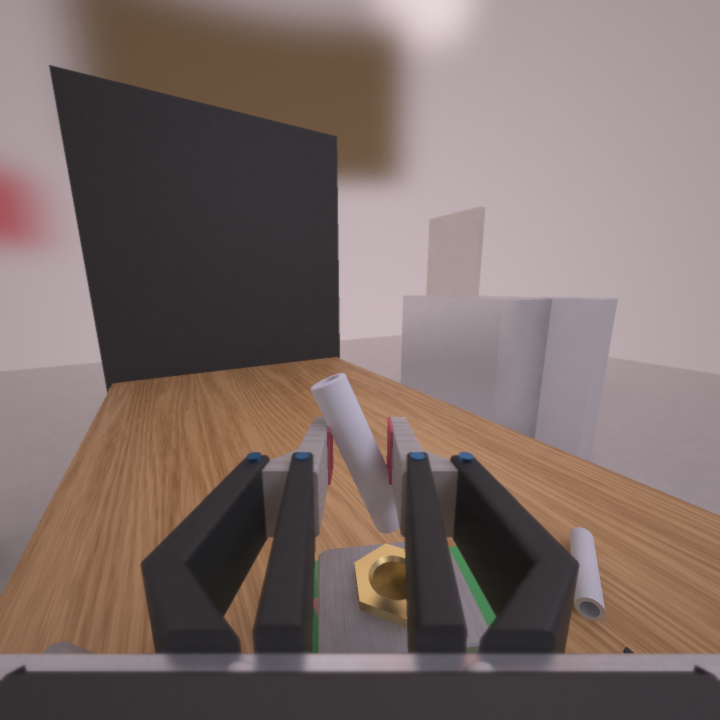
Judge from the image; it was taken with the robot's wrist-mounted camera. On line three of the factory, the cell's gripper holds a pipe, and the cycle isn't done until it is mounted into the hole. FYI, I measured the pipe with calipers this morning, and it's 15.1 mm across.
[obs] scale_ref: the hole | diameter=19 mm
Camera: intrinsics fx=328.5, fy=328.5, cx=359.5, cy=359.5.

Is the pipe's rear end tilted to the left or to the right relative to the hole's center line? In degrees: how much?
24° left
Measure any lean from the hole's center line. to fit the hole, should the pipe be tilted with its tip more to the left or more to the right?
left
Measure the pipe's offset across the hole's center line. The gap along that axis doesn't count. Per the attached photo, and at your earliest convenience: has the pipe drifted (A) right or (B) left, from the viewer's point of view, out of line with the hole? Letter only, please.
B
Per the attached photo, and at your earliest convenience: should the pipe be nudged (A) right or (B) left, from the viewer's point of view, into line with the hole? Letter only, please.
A
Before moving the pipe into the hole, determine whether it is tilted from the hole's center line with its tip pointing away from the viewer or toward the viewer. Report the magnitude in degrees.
1° toward
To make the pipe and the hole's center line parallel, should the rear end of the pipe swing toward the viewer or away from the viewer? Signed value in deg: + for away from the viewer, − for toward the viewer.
-1
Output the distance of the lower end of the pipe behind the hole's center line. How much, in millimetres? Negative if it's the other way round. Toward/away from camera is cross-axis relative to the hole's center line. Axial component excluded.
+5
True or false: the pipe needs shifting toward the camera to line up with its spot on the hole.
True
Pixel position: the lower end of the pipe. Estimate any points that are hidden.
[391, 519]
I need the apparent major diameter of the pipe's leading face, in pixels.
36
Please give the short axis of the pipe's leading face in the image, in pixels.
22
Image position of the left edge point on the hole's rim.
[372, 574]
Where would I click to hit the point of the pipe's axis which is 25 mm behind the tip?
[368, 469]
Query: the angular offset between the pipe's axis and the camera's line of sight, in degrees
56
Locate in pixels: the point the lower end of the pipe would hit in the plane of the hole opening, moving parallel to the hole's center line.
[390, 565]
